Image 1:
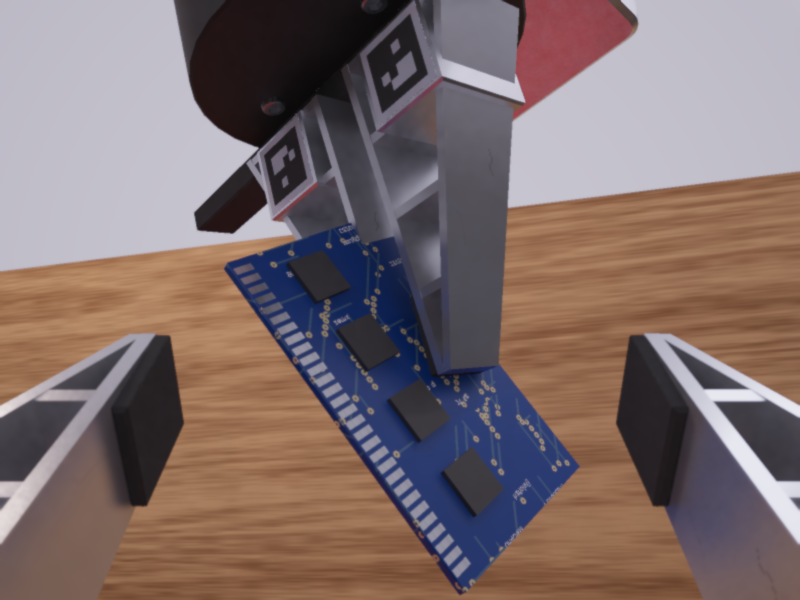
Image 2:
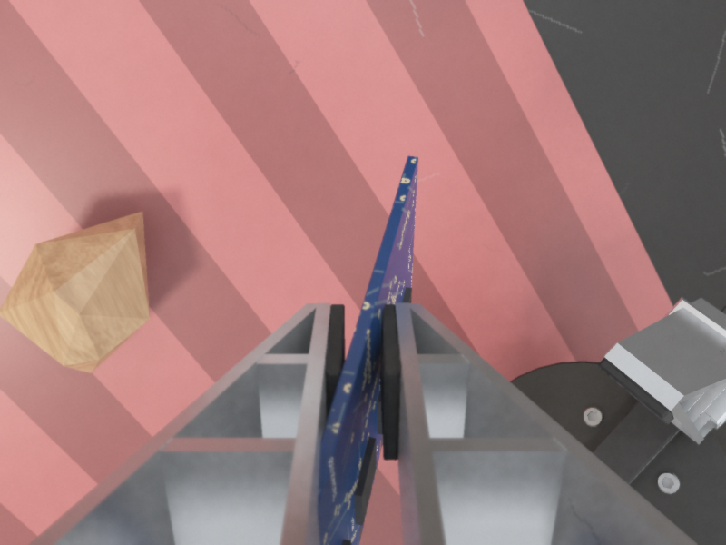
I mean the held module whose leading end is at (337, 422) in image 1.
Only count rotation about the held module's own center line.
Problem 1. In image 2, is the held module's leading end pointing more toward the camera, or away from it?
Away
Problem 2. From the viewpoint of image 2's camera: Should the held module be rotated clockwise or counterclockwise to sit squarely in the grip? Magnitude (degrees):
13° counterclockwise
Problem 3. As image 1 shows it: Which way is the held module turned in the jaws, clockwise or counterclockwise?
Counterclockwise
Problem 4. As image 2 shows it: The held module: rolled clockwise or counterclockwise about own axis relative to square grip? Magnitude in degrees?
13° clockwise
